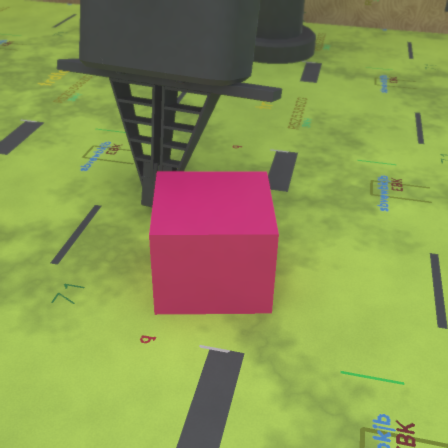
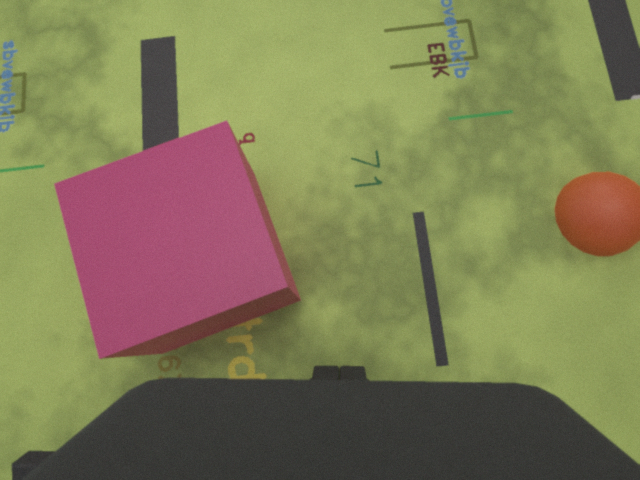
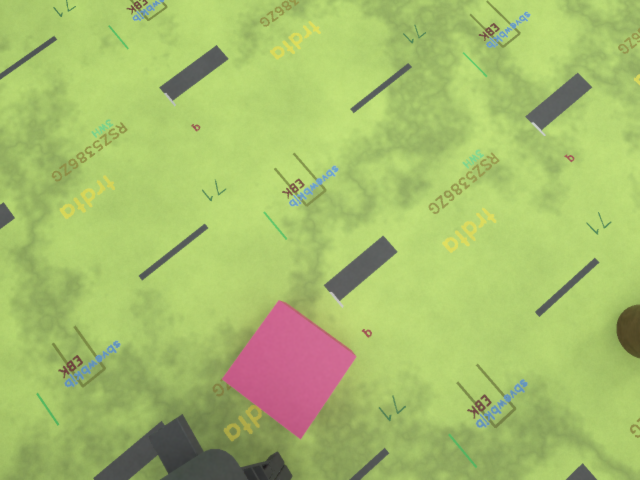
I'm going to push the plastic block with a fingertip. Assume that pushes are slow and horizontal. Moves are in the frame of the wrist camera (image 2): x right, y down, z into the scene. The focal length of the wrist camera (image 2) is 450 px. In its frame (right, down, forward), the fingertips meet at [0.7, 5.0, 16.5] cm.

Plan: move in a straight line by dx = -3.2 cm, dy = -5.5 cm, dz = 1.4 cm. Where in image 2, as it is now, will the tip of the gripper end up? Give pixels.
[256, 225]

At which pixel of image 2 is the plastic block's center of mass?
[191, 248]

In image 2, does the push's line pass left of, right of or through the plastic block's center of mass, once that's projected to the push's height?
Right of it

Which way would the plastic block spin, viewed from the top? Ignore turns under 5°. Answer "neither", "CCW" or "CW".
CCW

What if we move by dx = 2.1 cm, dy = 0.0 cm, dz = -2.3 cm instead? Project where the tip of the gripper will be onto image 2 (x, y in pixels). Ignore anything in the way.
[408, 398]
